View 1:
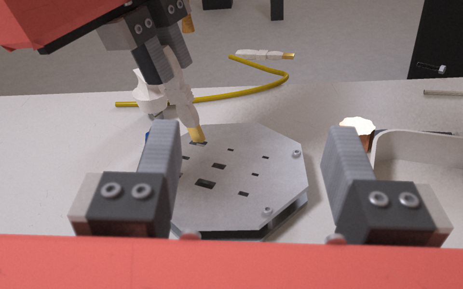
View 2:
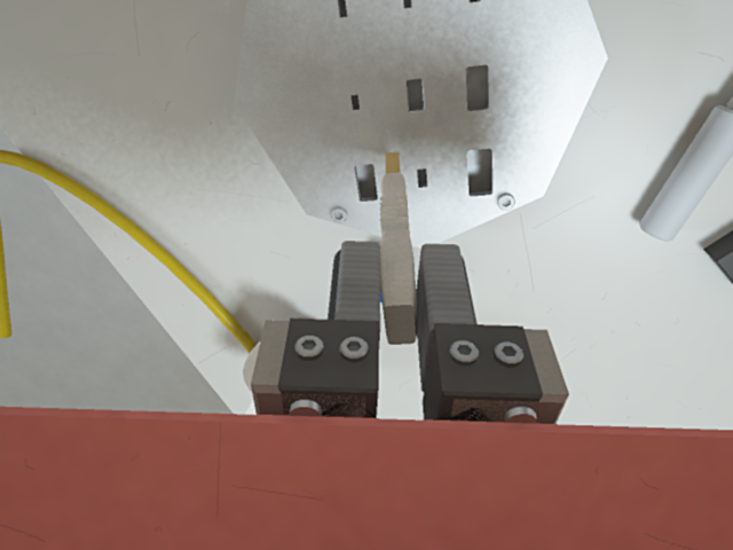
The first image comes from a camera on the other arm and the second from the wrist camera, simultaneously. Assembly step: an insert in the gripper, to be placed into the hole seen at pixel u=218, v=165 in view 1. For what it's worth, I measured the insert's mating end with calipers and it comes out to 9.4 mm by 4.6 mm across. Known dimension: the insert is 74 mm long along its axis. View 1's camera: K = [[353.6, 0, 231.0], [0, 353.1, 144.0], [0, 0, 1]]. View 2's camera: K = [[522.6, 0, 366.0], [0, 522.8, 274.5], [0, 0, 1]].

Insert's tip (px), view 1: (199, 140)
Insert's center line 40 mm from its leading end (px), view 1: (179, 94)
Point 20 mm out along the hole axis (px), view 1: (215, 143)
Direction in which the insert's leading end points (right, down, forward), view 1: [0.30, 0.78, 0.55]
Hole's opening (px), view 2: (415, 95)
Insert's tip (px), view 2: (393, 164)
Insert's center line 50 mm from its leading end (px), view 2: (397, 257)
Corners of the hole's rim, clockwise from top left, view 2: (406, 80), (421, 78), (424, 110), (409, 111)
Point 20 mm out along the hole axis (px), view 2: (412, 107)
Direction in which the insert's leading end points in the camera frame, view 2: [0.02, -0.64, 0.76]
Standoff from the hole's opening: 12.5 mm
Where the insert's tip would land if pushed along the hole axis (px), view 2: (395, 154)
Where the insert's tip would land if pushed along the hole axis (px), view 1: (201, 153)

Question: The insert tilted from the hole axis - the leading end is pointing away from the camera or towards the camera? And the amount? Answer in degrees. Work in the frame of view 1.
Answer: Towards, 3°

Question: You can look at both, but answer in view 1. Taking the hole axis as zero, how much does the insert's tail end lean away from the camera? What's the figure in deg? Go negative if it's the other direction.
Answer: 3

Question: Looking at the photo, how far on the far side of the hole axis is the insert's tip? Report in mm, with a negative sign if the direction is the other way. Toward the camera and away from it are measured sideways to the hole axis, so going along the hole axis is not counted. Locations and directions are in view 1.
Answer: 17.6

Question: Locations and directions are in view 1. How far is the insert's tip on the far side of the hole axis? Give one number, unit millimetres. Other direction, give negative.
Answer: 17.6

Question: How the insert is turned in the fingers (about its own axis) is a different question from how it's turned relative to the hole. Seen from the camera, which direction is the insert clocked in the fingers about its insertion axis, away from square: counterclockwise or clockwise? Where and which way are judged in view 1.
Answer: counterclockwise

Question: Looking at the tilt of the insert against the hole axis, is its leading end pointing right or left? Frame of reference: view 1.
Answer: Right

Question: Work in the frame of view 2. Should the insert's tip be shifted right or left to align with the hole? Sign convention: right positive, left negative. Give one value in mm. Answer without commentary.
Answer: 6.0

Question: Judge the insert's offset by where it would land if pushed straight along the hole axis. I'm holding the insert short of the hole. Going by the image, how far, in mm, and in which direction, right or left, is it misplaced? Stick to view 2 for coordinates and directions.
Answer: 6.0 mm, left

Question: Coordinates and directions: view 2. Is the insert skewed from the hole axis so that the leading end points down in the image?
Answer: No

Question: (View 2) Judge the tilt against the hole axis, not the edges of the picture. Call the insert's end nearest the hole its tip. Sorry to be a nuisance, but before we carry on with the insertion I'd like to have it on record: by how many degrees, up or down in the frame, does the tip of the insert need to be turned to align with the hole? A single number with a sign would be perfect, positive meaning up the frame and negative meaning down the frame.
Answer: -11°
